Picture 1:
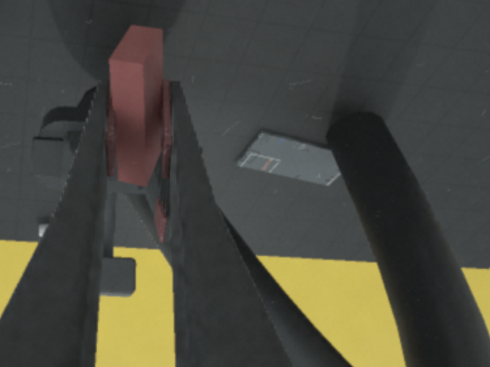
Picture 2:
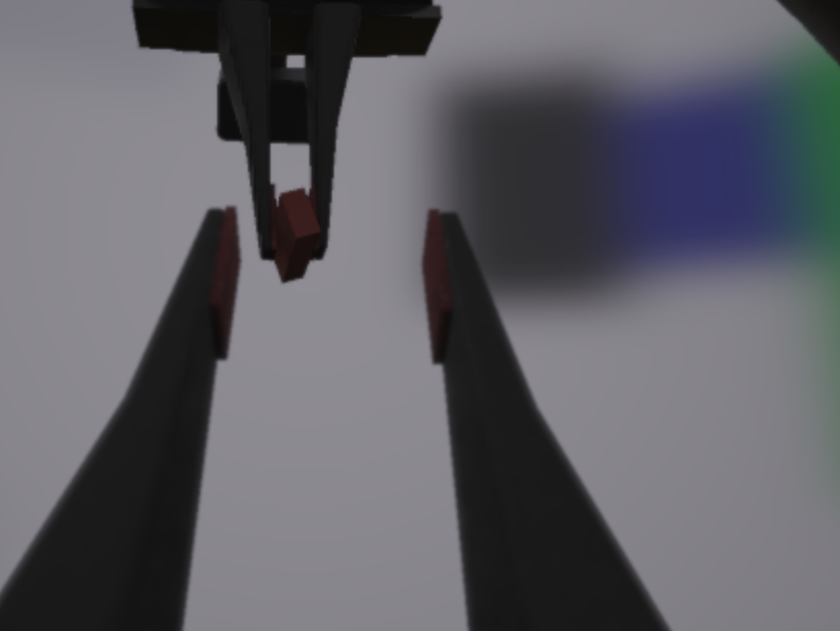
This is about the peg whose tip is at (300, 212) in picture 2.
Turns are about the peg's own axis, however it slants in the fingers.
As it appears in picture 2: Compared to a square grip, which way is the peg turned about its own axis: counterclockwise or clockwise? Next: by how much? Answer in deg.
17.2 deg counterclockwise
